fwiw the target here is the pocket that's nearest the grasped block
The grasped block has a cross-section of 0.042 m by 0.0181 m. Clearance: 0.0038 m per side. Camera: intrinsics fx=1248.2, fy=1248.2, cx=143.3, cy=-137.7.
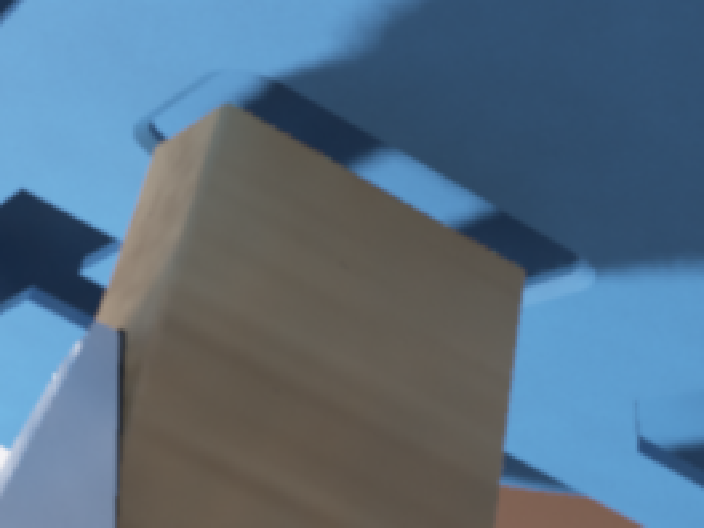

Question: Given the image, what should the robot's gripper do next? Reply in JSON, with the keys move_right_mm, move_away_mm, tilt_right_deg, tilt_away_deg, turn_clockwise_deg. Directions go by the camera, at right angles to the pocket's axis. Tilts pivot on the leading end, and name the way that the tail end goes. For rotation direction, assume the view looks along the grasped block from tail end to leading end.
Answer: {"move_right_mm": 2.1, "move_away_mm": 0.5, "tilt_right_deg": 0, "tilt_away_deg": 0, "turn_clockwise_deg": 0}

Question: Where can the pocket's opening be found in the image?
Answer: (356, 205)

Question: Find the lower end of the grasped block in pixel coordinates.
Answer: (337, 207)

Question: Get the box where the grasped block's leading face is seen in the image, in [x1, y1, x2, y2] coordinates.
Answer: [157, 101, 524, 299]

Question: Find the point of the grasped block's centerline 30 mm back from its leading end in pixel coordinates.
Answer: (277, 467)

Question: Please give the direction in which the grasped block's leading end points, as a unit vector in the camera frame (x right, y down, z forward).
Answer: [0.30, -0.72, 0.62]

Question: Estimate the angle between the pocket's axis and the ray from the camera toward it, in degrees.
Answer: 63.2°

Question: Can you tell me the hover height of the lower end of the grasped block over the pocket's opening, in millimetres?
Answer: 1 mm

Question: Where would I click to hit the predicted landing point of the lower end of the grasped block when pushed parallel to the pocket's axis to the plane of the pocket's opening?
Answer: (339, 198)

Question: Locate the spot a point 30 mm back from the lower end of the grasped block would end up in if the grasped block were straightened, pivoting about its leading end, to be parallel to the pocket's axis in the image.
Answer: (277, 467)
